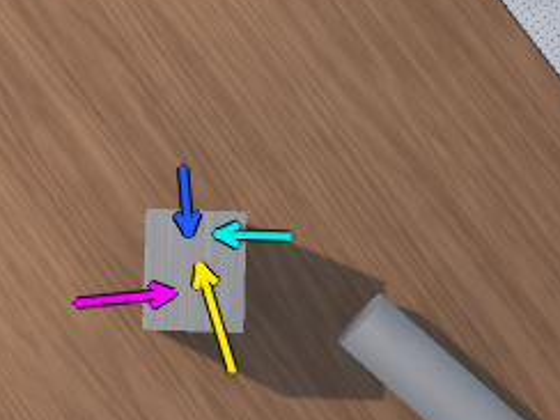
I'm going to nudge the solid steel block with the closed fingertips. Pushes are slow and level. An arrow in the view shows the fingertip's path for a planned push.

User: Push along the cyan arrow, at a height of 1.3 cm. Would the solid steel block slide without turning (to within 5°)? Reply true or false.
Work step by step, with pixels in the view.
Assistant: The push goes from (289, 236) to (217, 234).
In the view, it goes mostly left.
The center of mass is at (191, 270).
The push's line passes above the center of mass.
Pushing left, above the center of mass, turns it counterclockwise.
Answer: false
